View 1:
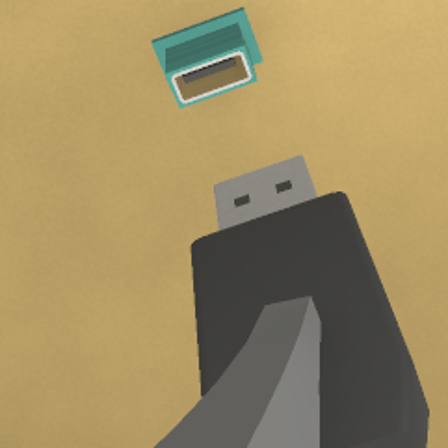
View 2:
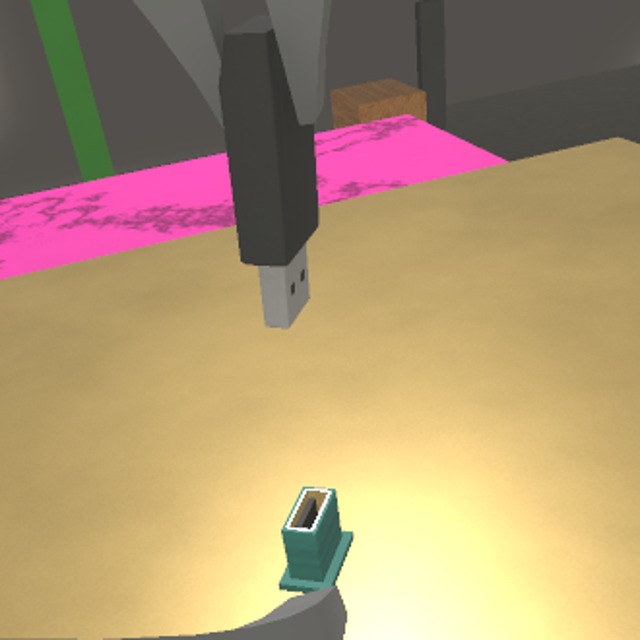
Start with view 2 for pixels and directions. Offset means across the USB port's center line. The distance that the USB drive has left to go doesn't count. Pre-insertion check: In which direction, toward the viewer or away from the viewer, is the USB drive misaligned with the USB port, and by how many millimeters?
Away from the viewer, 4 mm
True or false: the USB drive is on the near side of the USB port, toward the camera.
False
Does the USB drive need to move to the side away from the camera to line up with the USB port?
No
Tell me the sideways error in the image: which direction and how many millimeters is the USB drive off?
Right, 2 mm
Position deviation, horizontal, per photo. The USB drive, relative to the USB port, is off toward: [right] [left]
Right
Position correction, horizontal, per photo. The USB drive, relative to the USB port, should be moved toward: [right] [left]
Left
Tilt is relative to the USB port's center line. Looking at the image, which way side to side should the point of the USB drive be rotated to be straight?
Right
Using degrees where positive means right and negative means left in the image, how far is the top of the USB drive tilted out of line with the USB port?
3.4°
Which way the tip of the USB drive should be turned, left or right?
It should be turned to the right.
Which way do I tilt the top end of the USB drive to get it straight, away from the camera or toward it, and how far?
Away from the camera, 1.9 degrees
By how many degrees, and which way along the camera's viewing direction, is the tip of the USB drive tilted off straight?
1.9° away from the camera
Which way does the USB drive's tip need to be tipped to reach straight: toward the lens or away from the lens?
Toward the lens, by 1.9°.
